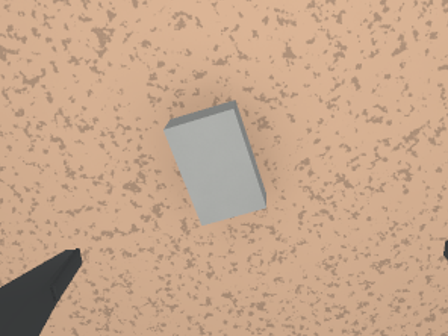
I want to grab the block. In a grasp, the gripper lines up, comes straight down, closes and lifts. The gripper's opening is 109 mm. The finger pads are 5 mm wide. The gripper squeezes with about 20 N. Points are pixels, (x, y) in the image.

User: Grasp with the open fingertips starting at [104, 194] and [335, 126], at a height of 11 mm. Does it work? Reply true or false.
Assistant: true
